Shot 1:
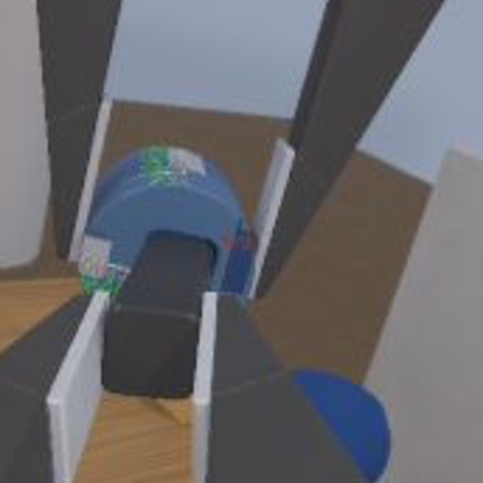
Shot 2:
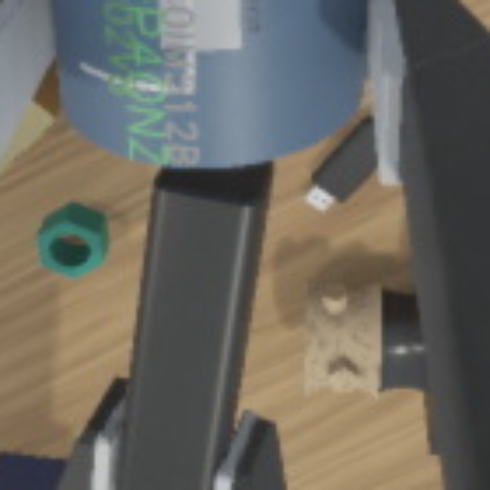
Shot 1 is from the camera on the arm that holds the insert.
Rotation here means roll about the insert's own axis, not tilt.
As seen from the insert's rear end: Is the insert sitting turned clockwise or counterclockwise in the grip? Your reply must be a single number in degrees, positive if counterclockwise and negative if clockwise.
-6

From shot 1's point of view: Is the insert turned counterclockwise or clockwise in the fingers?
Clockwise

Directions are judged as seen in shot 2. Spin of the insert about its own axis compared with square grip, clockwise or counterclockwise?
Counterclockwise

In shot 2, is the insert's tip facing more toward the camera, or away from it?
Toward
